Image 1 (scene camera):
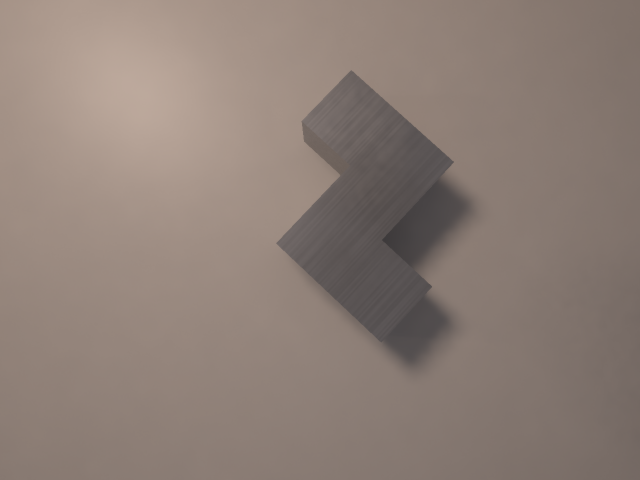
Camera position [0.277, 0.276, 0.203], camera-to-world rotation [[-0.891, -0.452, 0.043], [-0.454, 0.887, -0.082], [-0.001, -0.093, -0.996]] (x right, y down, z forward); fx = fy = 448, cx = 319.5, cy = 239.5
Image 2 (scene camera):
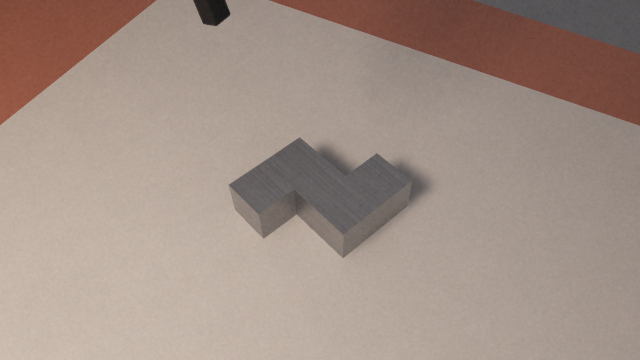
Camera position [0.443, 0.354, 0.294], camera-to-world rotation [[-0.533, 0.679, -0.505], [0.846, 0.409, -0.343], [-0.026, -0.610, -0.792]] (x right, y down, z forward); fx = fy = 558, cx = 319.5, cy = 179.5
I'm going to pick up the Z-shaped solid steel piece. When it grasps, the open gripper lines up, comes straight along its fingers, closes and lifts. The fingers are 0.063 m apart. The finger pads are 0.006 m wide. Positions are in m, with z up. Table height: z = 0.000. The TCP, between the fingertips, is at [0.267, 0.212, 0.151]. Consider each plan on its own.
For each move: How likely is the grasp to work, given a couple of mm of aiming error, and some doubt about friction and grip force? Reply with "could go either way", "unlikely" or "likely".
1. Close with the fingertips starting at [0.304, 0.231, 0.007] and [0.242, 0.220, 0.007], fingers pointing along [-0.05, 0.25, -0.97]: could go either way
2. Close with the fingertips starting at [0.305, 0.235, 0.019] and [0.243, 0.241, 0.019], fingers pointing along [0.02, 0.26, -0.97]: likely
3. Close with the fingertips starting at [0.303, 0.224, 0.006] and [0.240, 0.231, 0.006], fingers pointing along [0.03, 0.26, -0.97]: unlikely
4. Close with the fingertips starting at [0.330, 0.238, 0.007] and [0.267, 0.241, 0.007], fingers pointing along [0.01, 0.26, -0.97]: unlikely
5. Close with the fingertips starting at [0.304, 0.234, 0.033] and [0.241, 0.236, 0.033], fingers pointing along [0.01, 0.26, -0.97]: unlikely
